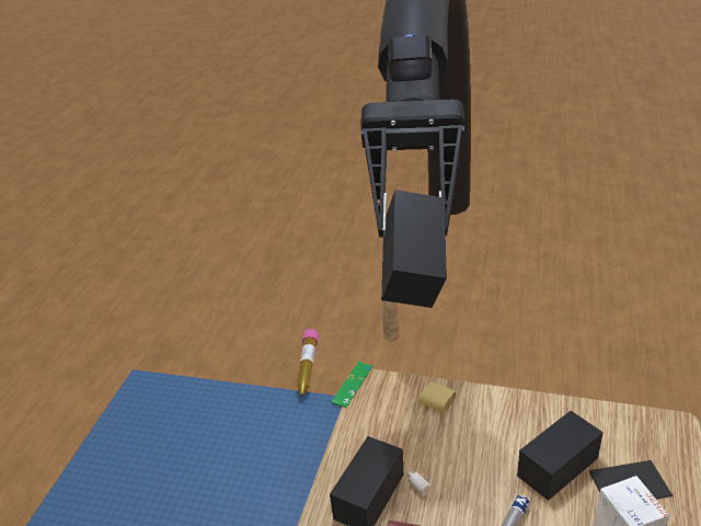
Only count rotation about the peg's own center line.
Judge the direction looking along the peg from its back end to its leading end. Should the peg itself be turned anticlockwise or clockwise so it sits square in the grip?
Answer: clockwise

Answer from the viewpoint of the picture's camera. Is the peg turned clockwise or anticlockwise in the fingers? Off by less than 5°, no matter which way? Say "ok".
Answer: clockwise

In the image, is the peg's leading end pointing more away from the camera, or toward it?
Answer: toward
